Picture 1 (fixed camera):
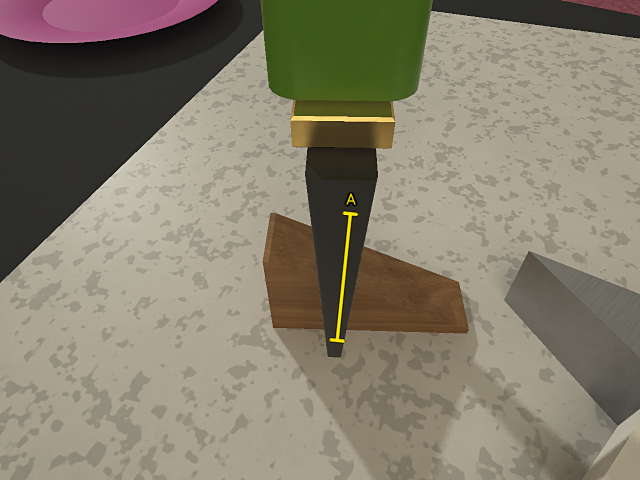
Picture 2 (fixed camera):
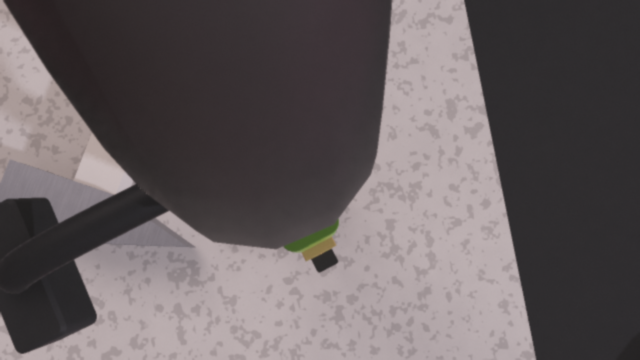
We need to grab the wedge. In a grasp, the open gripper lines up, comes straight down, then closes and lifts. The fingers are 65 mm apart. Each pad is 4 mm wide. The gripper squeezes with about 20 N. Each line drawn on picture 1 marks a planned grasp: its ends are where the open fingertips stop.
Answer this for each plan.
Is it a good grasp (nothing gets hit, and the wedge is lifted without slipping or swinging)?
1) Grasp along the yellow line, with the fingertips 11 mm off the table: Yes
